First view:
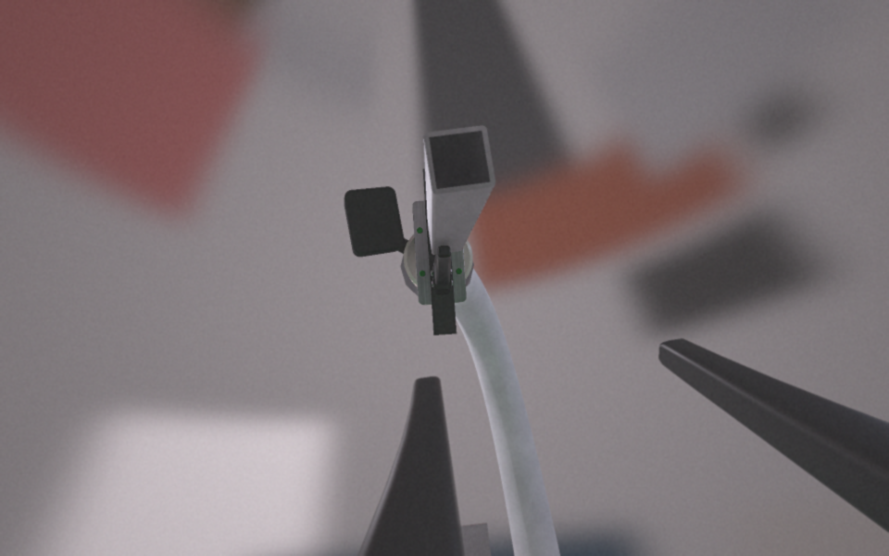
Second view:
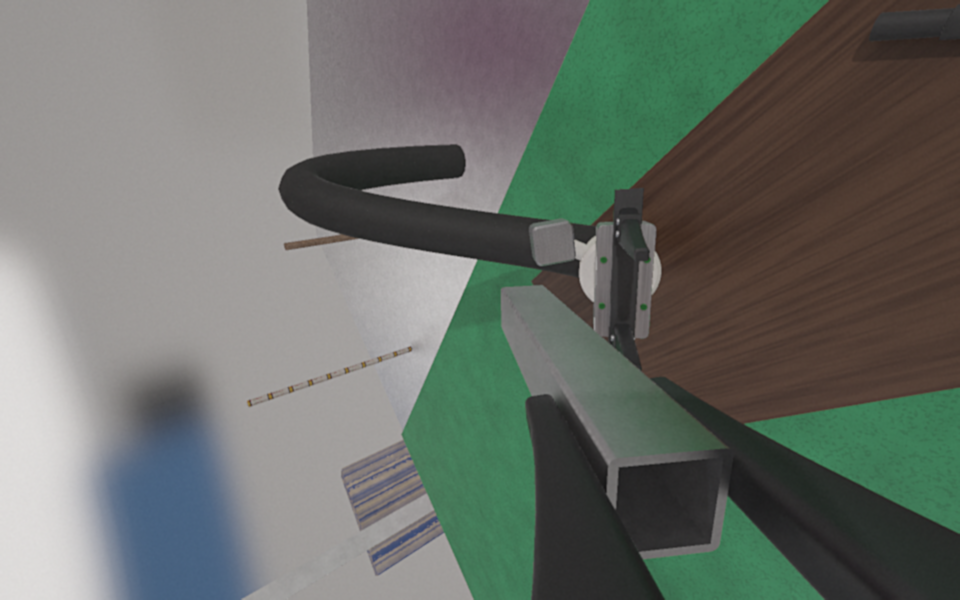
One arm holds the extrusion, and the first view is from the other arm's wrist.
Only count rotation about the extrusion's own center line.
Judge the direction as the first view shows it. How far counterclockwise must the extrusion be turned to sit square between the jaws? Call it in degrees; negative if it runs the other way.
-4.5

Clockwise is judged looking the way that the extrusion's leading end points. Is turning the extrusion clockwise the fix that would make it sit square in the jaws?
No
